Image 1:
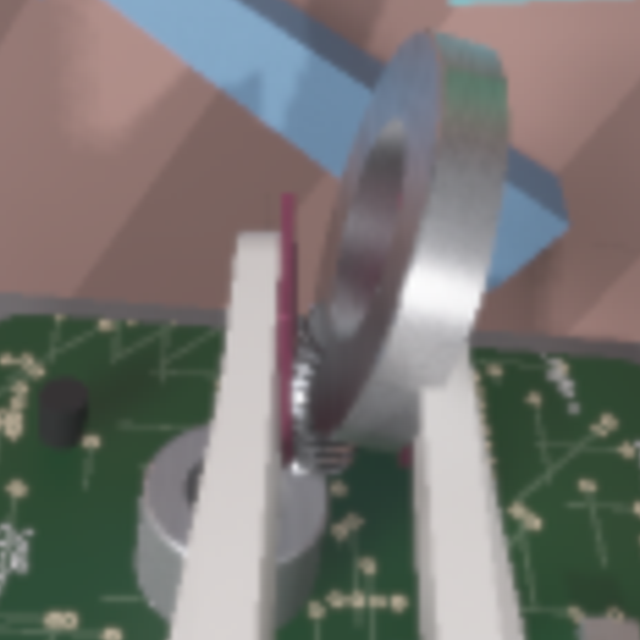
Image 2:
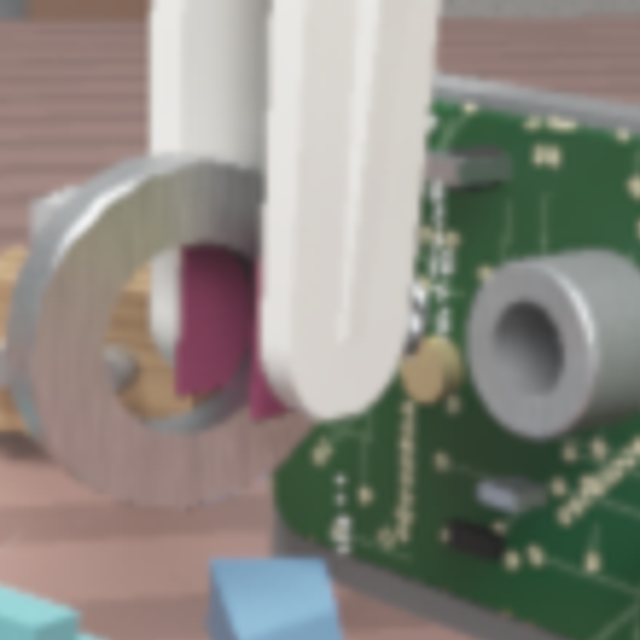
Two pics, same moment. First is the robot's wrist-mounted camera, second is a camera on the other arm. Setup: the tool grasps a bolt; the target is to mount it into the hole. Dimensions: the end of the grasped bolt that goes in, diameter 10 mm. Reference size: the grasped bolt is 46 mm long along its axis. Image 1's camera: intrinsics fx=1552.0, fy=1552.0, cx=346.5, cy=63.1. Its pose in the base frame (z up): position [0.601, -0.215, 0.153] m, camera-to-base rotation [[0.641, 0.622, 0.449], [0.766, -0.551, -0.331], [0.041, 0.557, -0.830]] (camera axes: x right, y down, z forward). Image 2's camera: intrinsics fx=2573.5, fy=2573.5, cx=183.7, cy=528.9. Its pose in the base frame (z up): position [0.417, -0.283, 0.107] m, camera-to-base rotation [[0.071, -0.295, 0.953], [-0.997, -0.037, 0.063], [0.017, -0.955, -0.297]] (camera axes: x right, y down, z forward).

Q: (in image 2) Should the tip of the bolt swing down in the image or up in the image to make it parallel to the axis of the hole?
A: Up
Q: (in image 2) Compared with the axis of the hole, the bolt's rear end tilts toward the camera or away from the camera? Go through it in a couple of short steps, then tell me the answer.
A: If it were straight, the bolt would be seen about 48° from end-on
It's seen about 58° from end-on
Its rear end leans 58 - 48 = 10° away from the camera, so its tip points toward the camera
=> Away
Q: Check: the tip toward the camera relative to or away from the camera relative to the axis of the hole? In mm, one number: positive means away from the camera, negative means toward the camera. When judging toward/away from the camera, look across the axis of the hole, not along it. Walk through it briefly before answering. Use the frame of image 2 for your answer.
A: Image 2: tip at (404, 312), hole at (527, 350)
Image 1: tip at (307, 440), hole at (237, 490)
Let g be the gap along the axis, d the offset away from image 2's camera, and s the offset downward in image 2
s ≈ -6.3 mm
In image 2 it looks 12.2 mm out along the axis: 0.72 g + 0.7 d + 0.01 s = 12.2
In image 1 it looks 6.0 mm across the axis (right is positive): 0.92 d - 0.4 s = 6.0
Solving: g = 13.4 mm, d = 3.8 mm
=> 3.8
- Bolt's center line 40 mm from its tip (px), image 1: (450, 126)
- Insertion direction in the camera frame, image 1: [-0.14, 0.83, 0.55]
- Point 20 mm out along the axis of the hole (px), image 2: (391, 374)
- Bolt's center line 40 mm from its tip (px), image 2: (67, 342)
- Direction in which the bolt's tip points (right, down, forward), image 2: [0.89, -0.11, 0.45]
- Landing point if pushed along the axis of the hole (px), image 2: (494, 298)
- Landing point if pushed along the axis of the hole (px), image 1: (290, 531)
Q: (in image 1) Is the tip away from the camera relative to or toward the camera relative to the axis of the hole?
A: Toward
